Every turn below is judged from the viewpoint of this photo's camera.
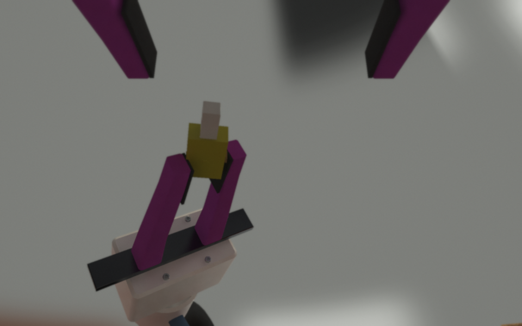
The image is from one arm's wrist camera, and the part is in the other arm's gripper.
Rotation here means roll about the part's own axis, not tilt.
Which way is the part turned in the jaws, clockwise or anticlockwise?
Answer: clockwise

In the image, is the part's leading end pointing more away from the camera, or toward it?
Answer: toward
